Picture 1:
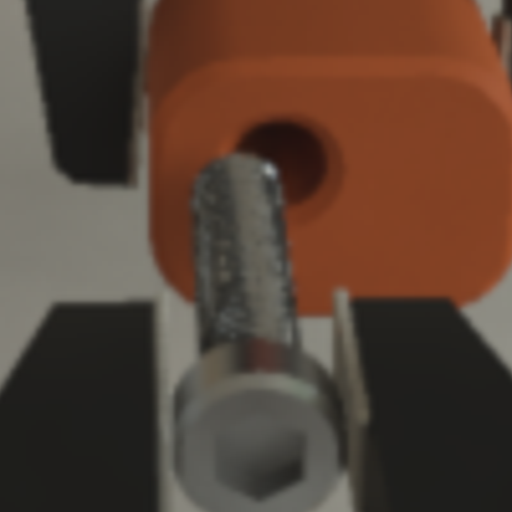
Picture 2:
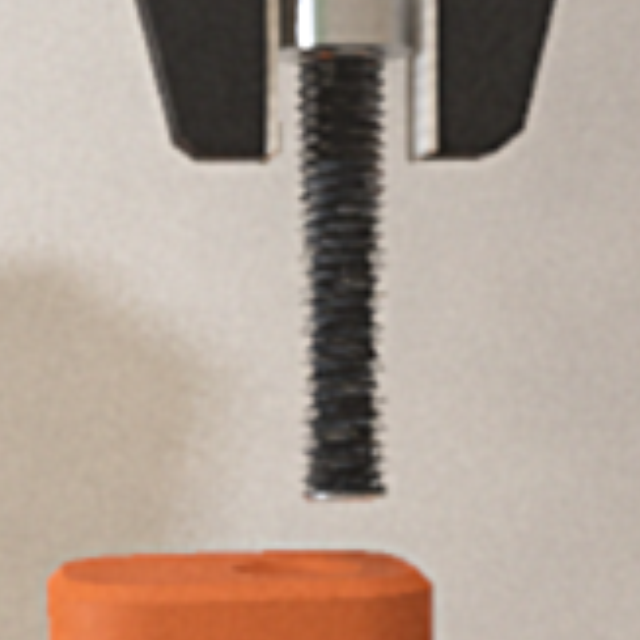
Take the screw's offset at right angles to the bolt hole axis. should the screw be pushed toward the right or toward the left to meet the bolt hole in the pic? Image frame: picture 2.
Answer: toward the left
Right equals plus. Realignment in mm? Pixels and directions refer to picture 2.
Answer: -4.2 mm
